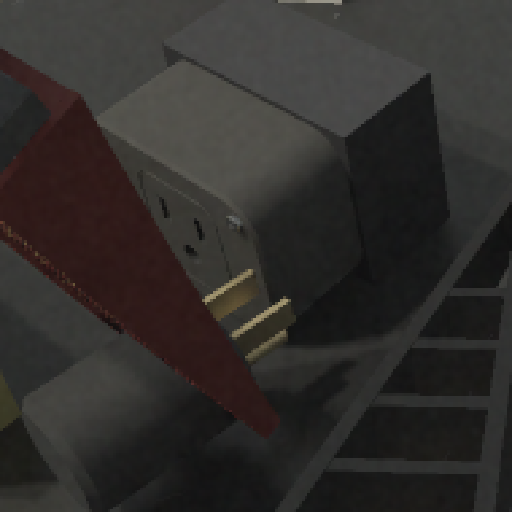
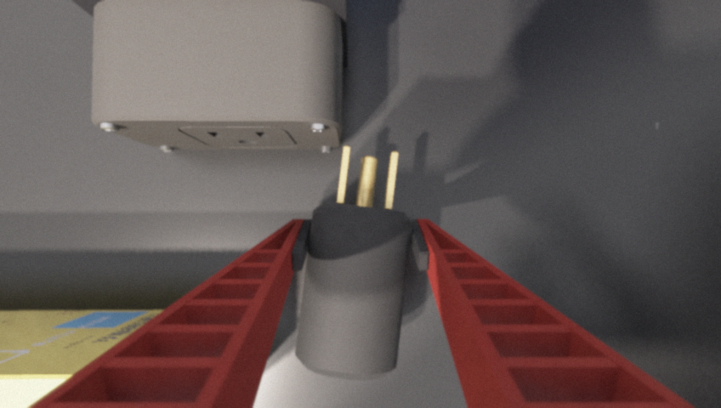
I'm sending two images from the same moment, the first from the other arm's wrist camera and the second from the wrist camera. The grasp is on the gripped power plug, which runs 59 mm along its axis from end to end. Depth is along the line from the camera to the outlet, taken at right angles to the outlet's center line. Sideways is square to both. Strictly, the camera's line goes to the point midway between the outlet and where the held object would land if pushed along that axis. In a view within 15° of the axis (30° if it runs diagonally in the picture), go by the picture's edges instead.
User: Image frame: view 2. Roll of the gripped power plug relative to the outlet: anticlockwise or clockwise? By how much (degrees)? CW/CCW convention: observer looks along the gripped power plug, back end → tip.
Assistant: anticlockwise, 1°
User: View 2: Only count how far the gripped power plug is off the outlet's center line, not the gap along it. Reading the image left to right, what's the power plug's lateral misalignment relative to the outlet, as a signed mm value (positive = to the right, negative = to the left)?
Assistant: +35.6 mm
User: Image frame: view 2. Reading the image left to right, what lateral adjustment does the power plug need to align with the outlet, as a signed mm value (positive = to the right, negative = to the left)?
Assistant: -35.6 mm
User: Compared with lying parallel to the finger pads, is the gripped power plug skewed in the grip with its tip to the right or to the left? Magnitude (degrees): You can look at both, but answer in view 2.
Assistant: right, 7°
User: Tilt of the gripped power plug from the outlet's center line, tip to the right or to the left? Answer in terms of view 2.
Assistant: right
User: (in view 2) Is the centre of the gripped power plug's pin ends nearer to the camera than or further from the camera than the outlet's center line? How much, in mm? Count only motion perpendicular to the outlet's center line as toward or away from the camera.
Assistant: nearer, 5.3 mm
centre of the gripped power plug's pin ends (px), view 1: [278, 311]
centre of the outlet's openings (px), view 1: [187, 236]
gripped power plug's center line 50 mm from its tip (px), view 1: [89, 438]
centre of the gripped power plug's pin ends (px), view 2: [370, 153]
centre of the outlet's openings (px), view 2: [243, 138]
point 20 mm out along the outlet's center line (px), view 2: [242, 208]
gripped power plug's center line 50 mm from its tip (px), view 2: [348, 332]
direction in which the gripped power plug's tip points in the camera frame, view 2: [0.12, -0.99, 0.05]
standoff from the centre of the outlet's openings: 4.6 mm
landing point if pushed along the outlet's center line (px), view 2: [370, 137]
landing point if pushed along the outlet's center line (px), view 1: [292, 299]
